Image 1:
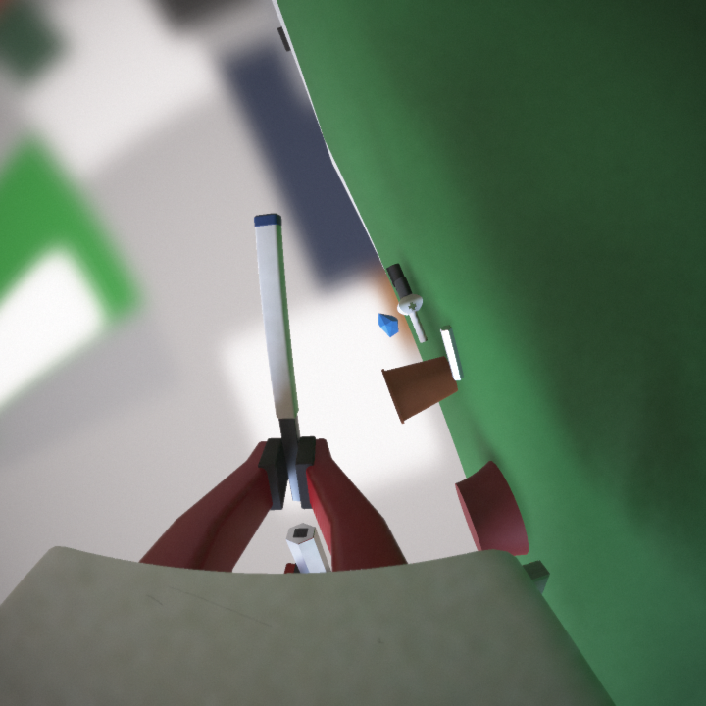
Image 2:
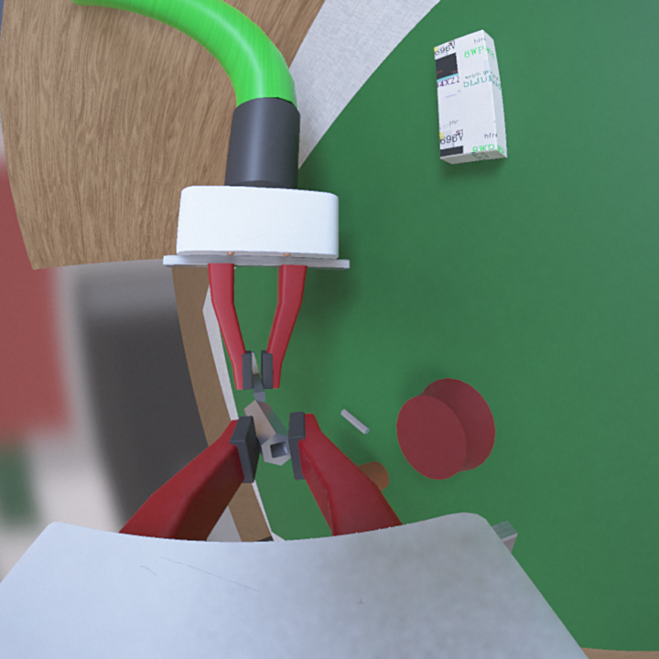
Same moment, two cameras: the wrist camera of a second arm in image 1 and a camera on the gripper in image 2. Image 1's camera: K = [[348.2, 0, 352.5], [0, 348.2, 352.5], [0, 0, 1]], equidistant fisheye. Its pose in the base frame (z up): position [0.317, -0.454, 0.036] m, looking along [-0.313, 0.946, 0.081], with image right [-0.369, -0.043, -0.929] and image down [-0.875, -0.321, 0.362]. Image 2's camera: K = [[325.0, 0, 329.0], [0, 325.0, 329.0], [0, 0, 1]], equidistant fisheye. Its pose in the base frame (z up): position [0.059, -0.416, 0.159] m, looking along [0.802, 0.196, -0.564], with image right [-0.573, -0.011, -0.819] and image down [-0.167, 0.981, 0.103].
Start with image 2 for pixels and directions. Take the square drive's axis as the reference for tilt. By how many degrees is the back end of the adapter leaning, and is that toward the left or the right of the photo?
7°, toward the right.

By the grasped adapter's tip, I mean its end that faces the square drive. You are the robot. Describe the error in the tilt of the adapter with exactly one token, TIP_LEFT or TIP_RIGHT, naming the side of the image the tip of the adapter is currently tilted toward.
TIP_LEFT

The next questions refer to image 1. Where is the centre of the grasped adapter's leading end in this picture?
(300,532)

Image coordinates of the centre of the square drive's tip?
(300,496)

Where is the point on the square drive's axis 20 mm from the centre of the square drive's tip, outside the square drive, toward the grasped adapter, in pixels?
(306,528)

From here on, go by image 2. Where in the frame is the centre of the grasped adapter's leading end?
(257,413)

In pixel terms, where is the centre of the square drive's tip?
(260,397)

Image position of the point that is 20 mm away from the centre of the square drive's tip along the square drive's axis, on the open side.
(263,409)

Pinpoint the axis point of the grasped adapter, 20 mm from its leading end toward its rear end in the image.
(265,428)

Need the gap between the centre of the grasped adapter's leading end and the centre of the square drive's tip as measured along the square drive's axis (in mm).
23.1 mm

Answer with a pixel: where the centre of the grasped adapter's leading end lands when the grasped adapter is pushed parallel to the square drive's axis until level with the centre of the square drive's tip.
(254,398)

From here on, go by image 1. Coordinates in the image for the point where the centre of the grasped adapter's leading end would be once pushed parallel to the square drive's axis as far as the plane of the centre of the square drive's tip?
(293,496)

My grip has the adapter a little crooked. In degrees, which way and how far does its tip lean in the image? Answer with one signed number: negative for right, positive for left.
7°

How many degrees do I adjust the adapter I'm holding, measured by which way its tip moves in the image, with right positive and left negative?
7°
